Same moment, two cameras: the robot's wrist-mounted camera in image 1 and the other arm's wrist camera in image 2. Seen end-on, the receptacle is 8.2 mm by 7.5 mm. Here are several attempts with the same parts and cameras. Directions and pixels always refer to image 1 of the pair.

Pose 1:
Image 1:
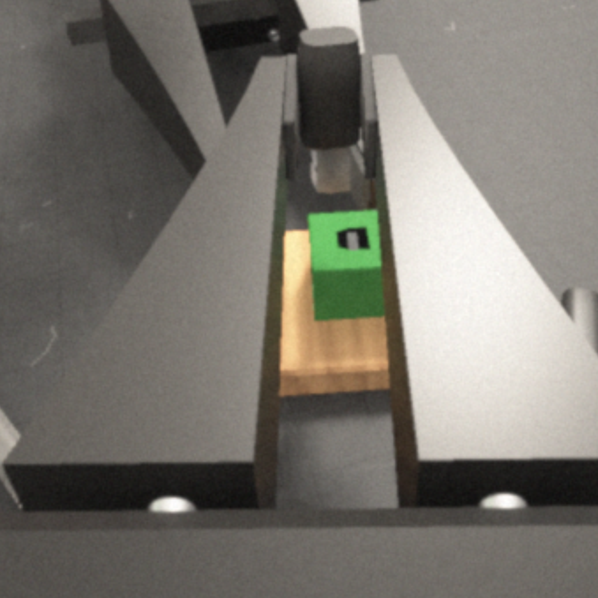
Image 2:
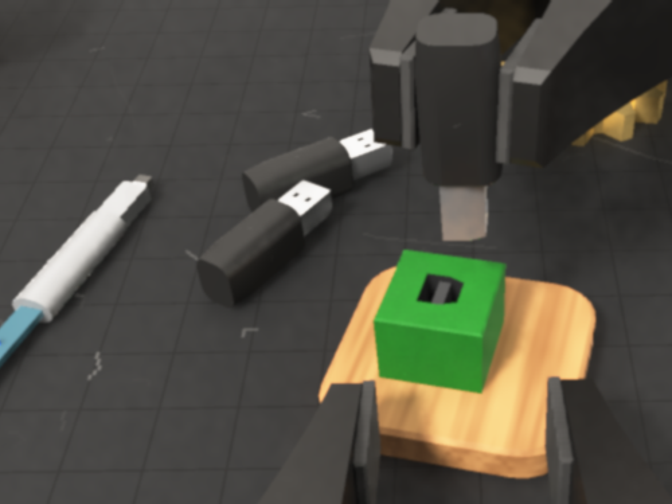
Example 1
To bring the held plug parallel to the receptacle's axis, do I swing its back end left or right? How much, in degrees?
Left, 1 degree
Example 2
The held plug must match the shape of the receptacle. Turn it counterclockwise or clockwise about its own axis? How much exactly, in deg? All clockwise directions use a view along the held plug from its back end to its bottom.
Clockwise, 9 degrees
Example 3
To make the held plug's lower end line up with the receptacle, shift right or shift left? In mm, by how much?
Right, 5.1 mm
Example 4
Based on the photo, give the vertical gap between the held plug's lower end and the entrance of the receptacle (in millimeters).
15.8 mm

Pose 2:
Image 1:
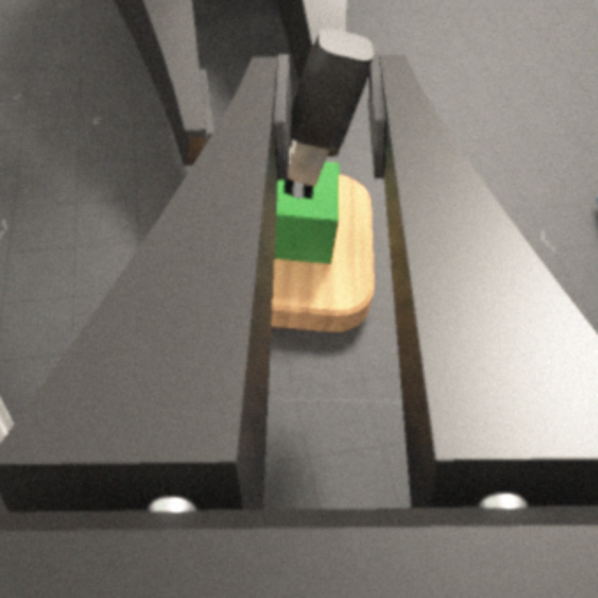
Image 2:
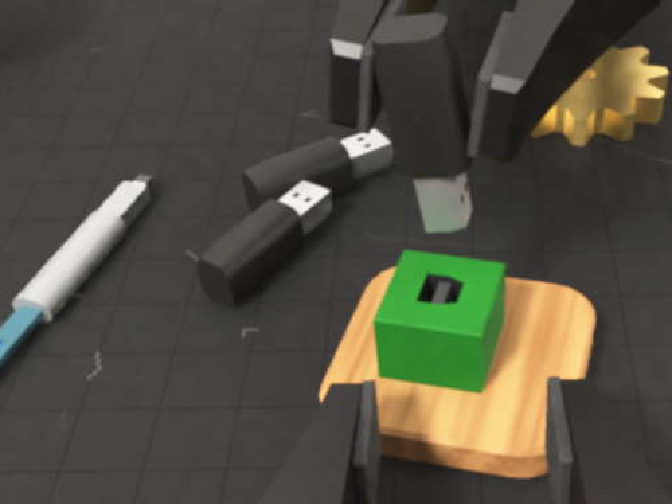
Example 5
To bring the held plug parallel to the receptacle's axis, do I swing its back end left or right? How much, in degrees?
Left, 9 degrees
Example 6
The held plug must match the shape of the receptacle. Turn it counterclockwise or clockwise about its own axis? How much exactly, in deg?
Clockwise, 1 degree
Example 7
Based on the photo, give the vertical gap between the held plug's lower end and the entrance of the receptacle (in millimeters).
11.1 mm

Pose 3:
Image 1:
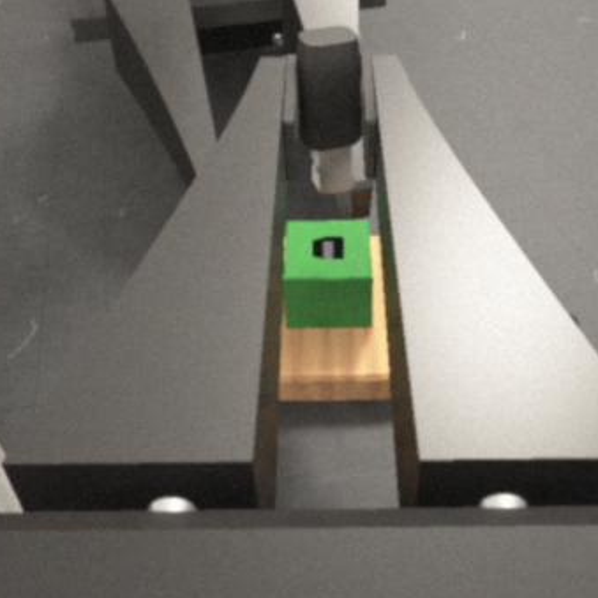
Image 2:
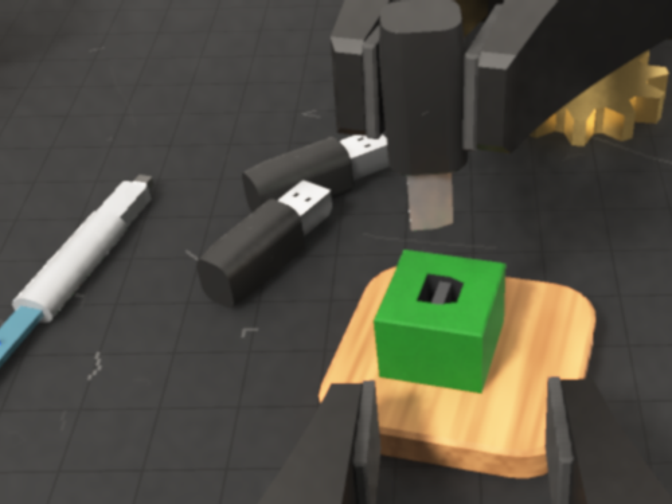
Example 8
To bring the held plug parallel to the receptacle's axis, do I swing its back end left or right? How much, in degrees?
0 degrees
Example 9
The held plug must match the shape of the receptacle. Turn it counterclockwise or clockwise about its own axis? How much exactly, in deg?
Clockwise, 18 degrees
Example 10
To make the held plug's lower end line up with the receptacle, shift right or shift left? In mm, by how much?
Left, 1.1 mm
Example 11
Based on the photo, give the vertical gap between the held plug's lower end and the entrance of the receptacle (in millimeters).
17.7 mm

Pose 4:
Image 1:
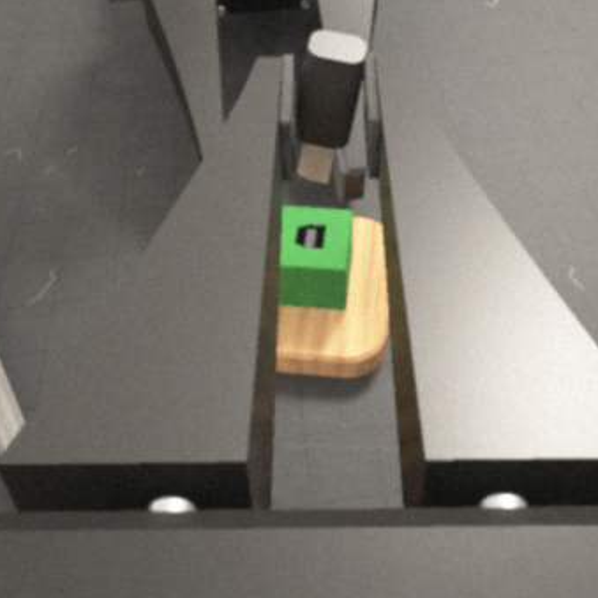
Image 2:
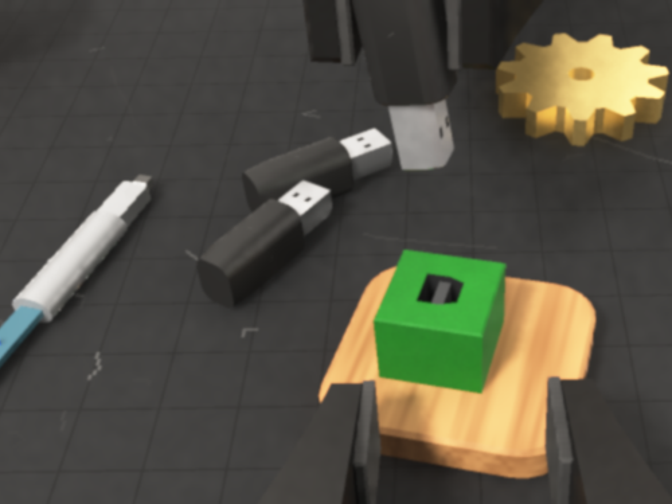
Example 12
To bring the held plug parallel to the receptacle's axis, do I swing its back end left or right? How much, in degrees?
Left, 9 degrees
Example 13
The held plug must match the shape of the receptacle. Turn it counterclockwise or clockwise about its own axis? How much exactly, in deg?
Counterclockwise, 2 degrees
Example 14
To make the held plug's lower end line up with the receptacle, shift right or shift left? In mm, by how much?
Left, 1.7 mm
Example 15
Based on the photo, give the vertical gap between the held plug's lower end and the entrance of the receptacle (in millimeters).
26.1 mm

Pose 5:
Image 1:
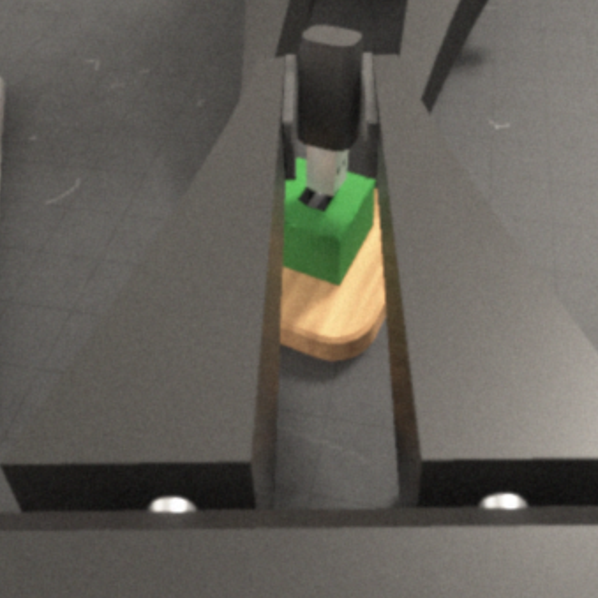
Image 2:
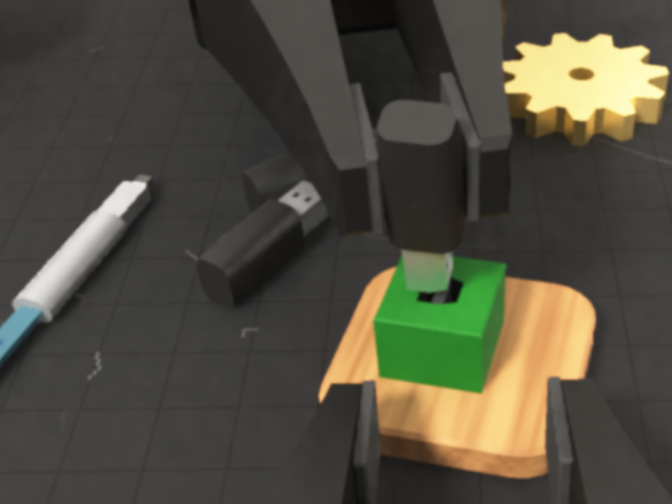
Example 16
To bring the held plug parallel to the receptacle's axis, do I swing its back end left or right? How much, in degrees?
Left, 4 degrees
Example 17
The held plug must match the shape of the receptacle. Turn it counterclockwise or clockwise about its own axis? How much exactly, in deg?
Clockwise, 2 degrees
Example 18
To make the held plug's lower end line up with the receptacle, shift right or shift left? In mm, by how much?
Left, 1.8 mm
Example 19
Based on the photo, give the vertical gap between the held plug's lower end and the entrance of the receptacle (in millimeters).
3.6 mm
